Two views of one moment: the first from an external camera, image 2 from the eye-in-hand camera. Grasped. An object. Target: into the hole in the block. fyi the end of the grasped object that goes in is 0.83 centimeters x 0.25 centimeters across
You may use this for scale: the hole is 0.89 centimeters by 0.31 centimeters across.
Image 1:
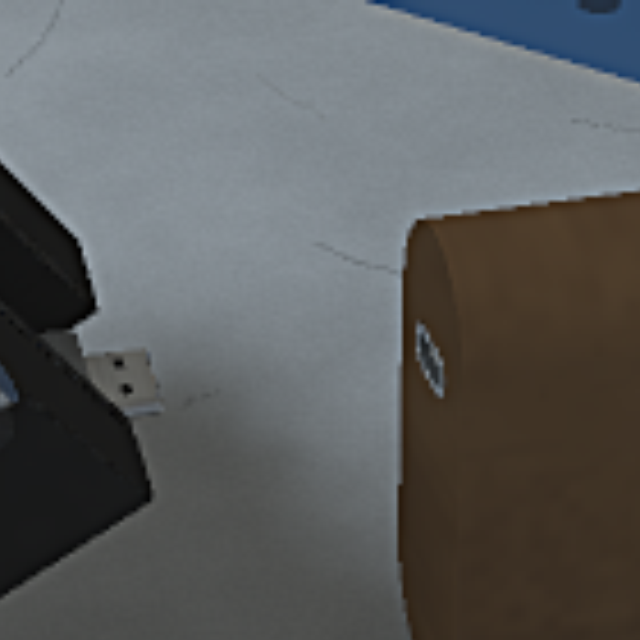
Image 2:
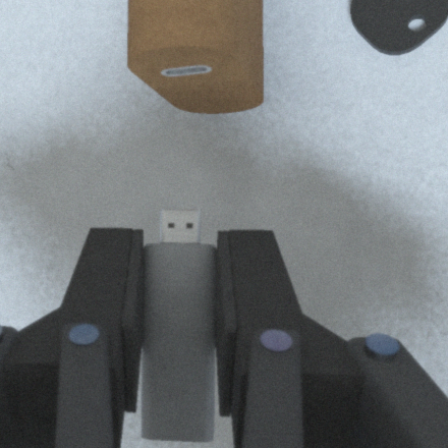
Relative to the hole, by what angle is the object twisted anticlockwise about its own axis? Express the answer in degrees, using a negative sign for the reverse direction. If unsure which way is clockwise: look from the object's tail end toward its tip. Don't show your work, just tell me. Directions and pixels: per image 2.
-17.3

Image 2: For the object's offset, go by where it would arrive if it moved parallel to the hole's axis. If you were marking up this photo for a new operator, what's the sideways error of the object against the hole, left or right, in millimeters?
Left, 1.0 mm

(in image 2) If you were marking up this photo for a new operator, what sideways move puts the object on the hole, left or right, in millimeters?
Right, 1.0 mm

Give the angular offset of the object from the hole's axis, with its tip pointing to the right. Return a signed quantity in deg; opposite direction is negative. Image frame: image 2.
+0.5
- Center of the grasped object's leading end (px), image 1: (153, 381)
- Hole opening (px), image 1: (430, 360)
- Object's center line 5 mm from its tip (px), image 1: (105, 387)
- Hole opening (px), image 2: (186, 70)
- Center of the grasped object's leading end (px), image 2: (180, 209)
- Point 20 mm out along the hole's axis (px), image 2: (185, 165)
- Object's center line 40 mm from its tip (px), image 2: (177, 409)
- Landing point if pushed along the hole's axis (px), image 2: (181, 68)
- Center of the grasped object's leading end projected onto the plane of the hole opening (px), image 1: (429, 343)
